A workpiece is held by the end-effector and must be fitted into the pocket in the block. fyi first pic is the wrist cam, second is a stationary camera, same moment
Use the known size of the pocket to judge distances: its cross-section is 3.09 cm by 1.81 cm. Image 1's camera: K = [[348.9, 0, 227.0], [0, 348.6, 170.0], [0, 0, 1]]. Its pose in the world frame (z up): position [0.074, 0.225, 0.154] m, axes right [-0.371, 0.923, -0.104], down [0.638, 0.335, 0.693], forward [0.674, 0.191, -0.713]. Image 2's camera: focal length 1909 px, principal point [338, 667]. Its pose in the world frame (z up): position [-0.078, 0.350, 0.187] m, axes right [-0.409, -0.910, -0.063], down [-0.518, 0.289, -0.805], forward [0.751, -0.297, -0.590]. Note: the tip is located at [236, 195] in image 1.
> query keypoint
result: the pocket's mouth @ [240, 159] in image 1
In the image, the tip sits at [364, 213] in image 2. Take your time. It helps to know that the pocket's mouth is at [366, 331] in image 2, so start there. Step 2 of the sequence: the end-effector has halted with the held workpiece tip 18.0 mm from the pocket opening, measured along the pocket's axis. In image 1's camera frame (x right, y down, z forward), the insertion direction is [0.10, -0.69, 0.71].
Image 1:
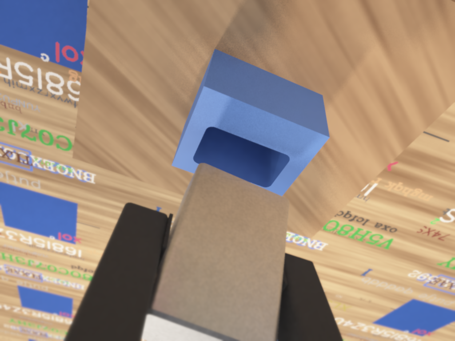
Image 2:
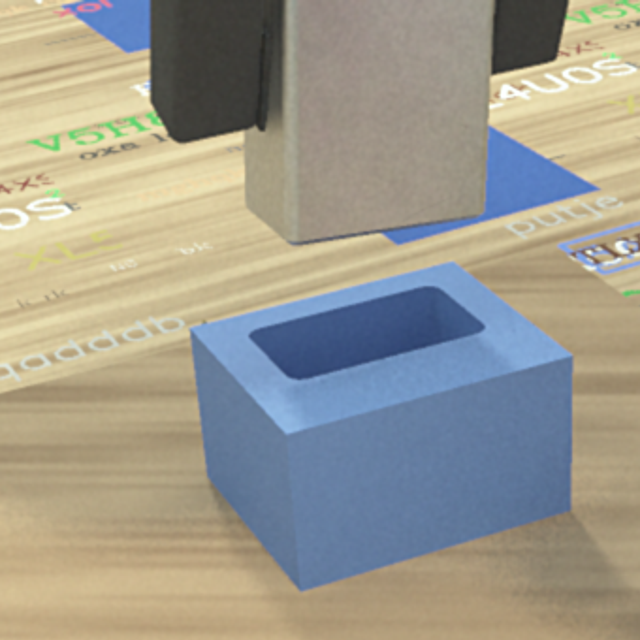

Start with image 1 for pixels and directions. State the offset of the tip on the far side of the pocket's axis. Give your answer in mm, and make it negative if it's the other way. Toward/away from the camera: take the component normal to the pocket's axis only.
-1
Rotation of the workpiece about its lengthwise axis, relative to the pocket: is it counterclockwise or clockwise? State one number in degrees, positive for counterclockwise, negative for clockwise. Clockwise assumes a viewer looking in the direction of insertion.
-0.1
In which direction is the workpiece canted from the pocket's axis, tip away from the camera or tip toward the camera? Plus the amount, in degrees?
0.1° away
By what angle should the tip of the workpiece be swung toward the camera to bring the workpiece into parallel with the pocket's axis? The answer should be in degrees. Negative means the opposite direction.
+0.1
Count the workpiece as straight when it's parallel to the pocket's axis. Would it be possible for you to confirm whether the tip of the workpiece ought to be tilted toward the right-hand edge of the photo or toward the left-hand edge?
It ought to be tilted toward the left-hand edge.
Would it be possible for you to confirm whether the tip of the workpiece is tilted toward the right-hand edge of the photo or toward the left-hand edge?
It is tilted toward the right-hand edge.
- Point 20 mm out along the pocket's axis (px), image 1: [235, 202]
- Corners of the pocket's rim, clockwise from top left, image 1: [208, 124], [292, 157], [268, 188], [191, 161]
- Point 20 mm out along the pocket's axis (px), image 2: [358, 198]
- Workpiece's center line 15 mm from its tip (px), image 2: [365, 105]
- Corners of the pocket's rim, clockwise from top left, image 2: [243, 332], [434, 283], [491, 330], [292, 383]
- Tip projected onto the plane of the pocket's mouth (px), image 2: [371, 332]
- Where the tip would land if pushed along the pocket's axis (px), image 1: [240, 157]
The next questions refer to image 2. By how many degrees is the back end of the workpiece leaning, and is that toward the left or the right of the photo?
3.8°, toward the right.
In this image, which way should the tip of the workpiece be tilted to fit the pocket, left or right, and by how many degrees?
Right, 3.8 degrees
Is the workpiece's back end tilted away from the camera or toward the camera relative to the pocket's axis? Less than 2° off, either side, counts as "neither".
Away
